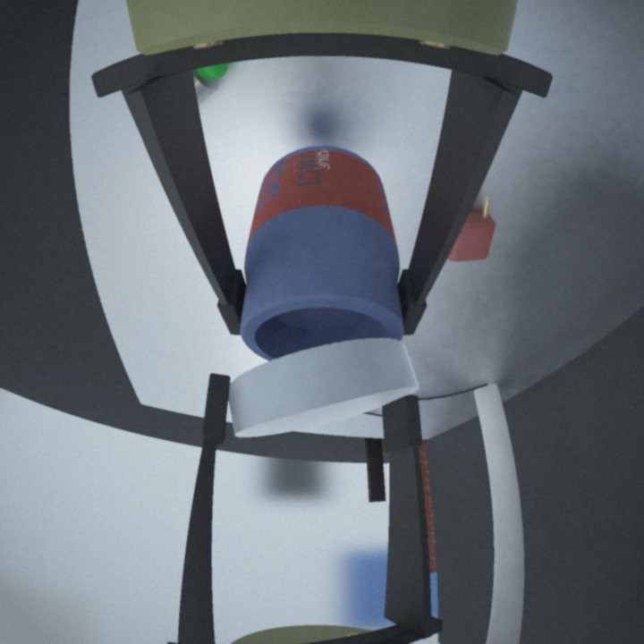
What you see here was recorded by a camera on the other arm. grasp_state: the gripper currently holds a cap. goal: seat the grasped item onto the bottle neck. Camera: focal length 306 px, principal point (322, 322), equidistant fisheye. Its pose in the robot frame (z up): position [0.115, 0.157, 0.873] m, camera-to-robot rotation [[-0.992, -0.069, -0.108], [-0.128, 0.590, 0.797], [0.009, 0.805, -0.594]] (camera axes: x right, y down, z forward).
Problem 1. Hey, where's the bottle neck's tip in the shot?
(322, 343)
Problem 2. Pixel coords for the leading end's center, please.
(317, 375)
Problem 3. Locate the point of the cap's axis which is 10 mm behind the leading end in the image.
(325, 404)
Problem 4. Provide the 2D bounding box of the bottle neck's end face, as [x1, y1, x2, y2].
[243, 300, 400, 370]
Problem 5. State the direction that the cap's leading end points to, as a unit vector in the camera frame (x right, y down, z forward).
[-0.25, -0.89, 0.38]
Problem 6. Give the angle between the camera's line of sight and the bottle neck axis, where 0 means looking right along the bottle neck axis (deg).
65
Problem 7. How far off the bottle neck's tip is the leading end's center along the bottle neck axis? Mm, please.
10.2 mm
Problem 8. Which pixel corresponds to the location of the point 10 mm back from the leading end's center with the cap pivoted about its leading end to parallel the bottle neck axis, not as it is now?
(317, 404)
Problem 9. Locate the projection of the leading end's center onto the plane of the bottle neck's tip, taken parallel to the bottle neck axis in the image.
(317, 347)
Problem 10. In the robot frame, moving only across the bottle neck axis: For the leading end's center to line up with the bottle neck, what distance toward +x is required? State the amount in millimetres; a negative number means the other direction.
-1.0
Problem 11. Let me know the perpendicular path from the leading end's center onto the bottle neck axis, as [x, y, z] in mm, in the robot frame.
[-1.0, -3.1, 0.4]
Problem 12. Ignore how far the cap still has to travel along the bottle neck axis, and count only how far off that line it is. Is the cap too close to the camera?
No.
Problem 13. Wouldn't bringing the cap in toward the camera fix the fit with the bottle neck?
Yes
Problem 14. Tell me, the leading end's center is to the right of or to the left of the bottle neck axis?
Left
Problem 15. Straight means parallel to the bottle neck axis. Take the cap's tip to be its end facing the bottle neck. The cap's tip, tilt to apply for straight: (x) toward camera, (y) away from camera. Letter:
y
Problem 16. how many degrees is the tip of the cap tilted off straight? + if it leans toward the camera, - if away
+6°
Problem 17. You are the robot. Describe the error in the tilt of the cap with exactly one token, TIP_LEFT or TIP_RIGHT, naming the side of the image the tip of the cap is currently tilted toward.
TIP_LEFT
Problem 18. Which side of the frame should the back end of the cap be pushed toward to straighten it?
Left
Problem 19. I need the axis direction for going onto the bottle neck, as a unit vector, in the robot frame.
[0.01, -0.12, -0.99]
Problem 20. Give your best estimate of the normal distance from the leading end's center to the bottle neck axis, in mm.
3.3
